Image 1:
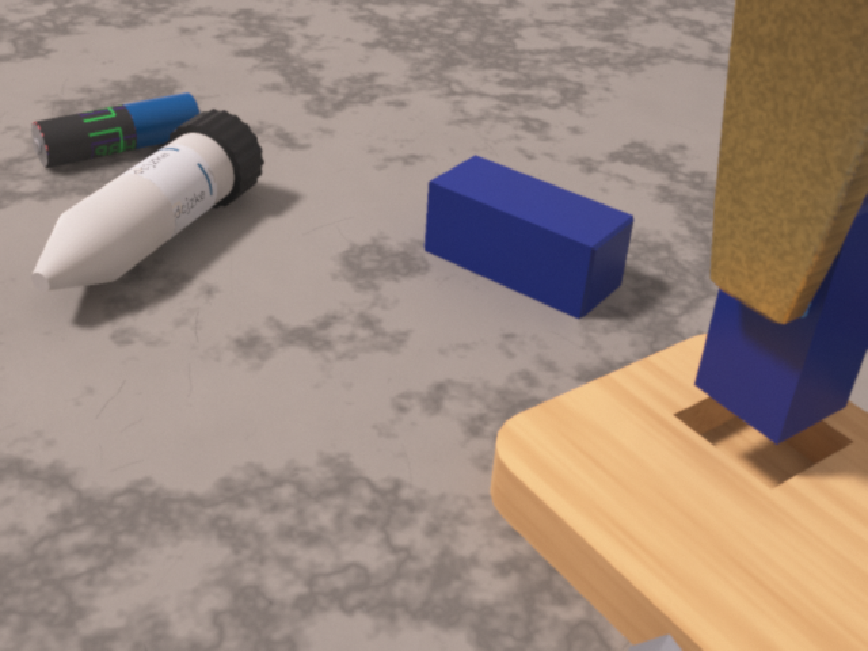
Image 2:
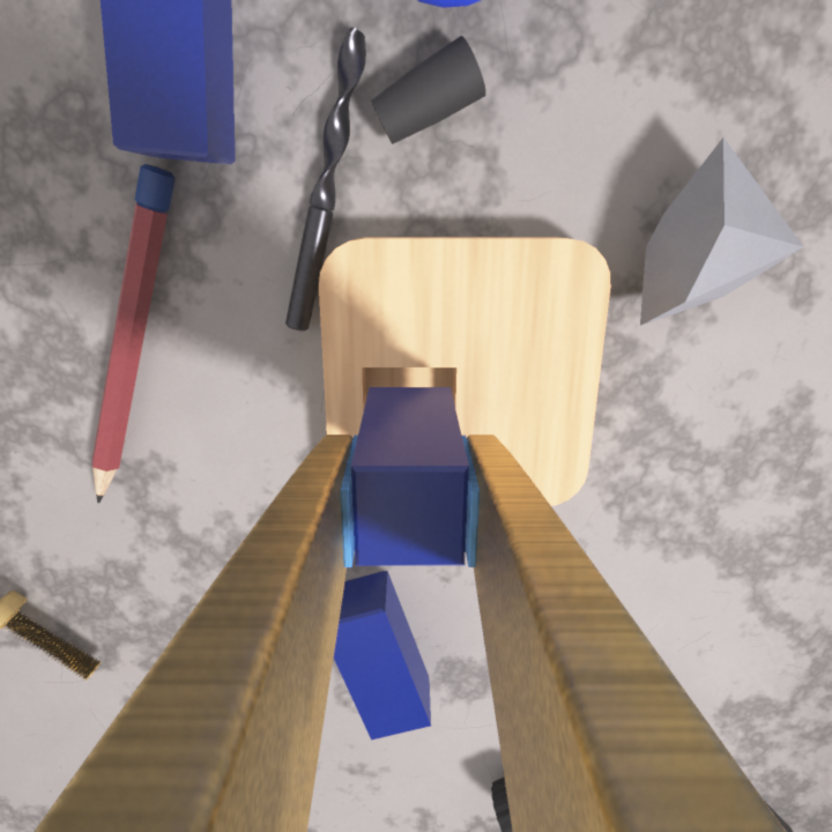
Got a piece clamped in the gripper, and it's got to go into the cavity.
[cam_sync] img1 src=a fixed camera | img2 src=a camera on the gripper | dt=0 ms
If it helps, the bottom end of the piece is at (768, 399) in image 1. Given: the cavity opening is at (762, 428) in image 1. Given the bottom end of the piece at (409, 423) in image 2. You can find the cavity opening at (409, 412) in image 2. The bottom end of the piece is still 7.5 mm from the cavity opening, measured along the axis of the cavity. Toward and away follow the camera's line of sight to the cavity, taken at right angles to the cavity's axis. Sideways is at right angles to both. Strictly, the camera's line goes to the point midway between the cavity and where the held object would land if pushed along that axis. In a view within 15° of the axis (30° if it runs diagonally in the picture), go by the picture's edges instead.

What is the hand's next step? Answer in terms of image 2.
It's lined up and straight, so guide it straight in.
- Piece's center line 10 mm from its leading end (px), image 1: (780, 360)
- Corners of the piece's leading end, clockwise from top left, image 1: (699, 389), (762, 359), (838, 409), (775, 443)
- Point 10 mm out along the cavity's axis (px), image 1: (774, 391)
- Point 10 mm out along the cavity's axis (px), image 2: (409, 424)
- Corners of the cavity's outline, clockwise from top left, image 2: (362, 367), (456, 367), (454, 454), (364, 454)
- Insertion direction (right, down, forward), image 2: [0.00, -0.35, 0.94]
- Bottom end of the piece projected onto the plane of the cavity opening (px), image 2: (409, 414)
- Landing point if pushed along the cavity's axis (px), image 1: (759, 426)
